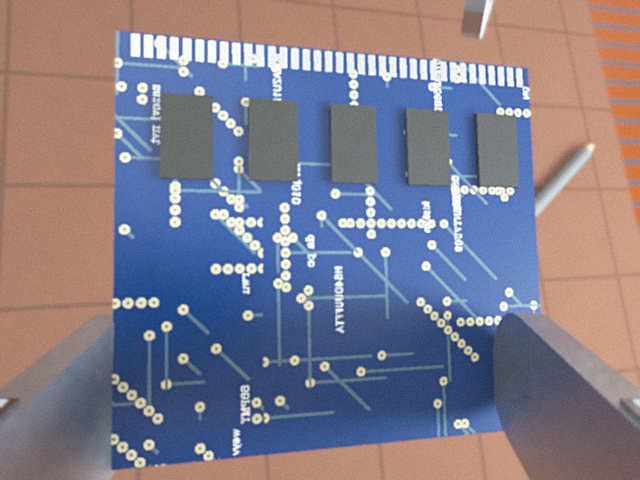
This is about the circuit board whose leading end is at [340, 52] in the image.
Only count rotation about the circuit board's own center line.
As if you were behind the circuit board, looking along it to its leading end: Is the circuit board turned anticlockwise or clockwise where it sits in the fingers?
clockwise
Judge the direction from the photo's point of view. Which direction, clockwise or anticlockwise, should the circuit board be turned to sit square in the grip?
anticlockwise
